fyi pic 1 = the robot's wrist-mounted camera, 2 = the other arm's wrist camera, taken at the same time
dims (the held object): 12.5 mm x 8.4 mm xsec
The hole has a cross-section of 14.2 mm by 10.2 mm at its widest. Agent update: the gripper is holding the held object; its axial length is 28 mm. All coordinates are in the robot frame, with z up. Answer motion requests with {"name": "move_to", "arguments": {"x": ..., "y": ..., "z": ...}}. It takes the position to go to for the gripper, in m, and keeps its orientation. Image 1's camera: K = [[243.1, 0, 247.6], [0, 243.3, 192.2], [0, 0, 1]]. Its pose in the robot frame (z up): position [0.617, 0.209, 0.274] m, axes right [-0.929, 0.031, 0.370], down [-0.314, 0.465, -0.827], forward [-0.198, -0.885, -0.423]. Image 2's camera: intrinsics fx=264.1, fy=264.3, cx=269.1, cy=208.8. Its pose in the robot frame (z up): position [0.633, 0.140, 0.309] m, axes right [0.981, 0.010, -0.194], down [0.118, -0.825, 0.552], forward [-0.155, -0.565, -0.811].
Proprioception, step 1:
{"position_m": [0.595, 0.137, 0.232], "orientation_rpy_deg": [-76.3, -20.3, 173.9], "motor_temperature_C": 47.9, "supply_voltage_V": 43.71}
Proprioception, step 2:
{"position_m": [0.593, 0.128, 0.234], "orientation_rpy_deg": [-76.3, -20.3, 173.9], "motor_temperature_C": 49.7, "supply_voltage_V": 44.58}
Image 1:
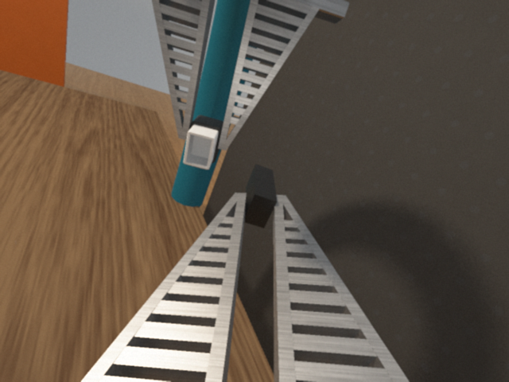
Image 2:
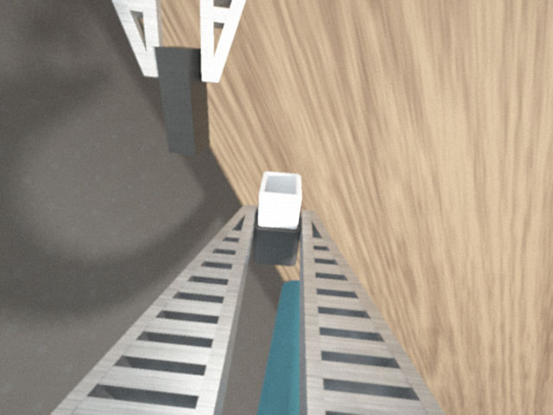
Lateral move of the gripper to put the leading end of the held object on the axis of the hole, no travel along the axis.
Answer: {"name": "move_to", "arguments": {"x": 0.623, "y": 0.127, "z": 0.233}}
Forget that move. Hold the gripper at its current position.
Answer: {"name": "move_to", "arguments": {"x": 0.593, "y": 0.128, "z": 0.234}}
